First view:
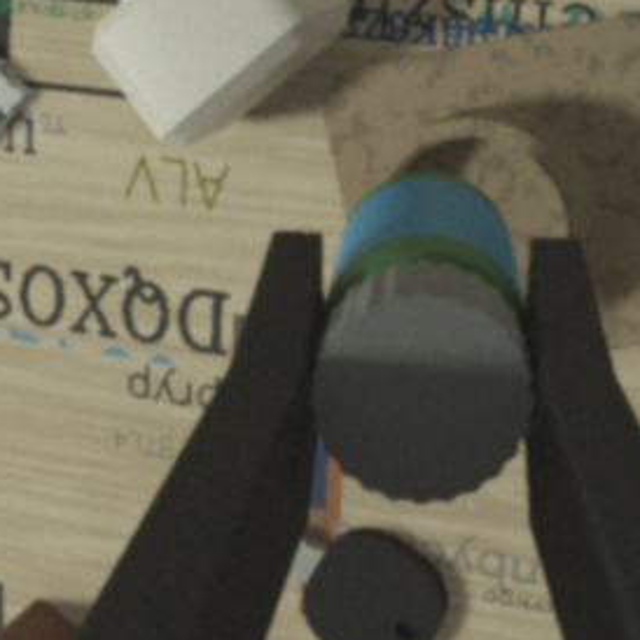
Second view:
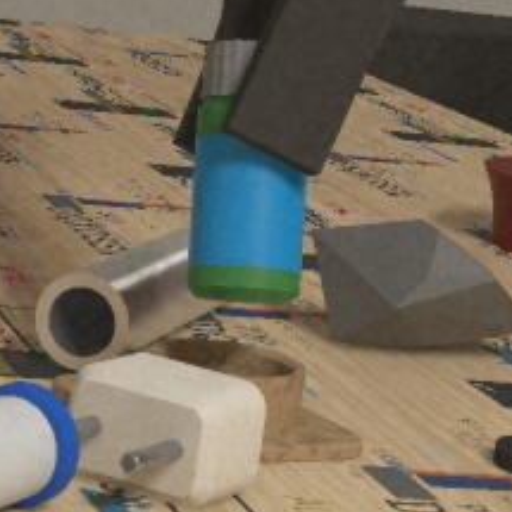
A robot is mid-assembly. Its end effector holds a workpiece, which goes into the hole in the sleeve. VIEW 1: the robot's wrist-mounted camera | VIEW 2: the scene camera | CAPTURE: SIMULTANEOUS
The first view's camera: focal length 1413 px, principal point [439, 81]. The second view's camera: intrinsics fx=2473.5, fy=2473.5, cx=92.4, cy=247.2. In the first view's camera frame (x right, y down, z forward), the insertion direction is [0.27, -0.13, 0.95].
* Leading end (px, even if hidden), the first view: [426, 251]
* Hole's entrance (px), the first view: [473, 230]
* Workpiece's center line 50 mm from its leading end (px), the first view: [422, 380]
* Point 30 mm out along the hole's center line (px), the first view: [418, 282]
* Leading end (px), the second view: [242, 300]
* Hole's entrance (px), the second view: [228, 358]
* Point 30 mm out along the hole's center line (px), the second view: [246, 226]
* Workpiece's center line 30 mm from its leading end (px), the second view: [250, 164]
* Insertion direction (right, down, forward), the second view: [-0.13, 0.97, 0.19]
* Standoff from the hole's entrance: 14.2 mm
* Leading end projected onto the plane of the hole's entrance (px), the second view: [233, 362]
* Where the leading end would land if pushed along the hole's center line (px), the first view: [451, 228]
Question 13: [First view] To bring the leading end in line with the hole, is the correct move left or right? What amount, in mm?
Right, 3.5 mm
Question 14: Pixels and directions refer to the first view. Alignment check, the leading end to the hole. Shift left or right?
Right
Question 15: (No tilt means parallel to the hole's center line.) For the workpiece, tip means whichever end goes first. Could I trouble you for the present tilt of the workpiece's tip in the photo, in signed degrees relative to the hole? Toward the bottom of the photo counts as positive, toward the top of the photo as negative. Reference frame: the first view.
-2°
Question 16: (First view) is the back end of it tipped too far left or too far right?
right
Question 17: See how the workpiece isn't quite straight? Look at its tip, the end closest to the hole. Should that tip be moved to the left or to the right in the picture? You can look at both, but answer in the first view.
Right
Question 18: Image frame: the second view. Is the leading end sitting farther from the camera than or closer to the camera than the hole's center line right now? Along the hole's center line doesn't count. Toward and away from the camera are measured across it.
Closer
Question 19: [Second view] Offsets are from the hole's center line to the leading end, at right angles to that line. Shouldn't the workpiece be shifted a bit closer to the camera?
No
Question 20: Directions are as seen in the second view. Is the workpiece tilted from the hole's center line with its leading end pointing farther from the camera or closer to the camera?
Closer
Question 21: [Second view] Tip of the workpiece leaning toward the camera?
Yes
